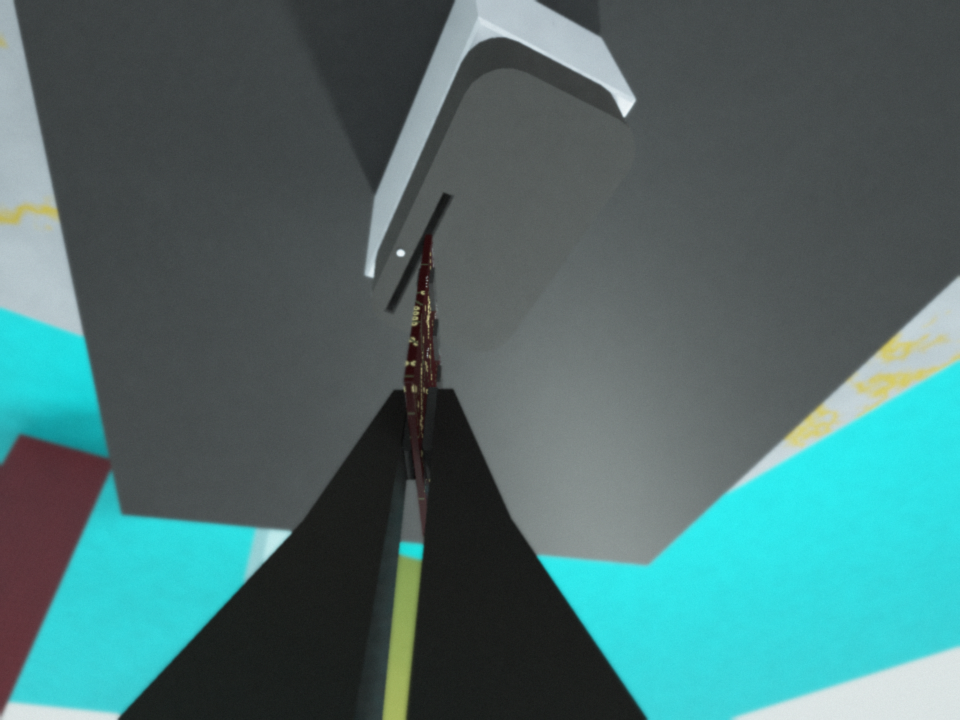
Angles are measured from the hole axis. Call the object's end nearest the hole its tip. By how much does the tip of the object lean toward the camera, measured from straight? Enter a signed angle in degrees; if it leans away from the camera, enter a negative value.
-7°

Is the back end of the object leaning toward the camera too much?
Yes

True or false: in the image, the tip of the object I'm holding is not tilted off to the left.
True

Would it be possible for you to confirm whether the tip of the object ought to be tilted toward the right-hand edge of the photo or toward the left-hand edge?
It ought to be tilted toward the left-hand edge.

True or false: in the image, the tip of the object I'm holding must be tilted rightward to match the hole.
False

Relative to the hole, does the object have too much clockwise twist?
No.

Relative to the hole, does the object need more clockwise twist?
Yes.

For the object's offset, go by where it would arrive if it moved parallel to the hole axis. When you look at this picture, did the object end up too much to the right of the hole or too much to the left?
right

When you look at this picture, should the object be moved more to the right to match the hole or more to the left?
left
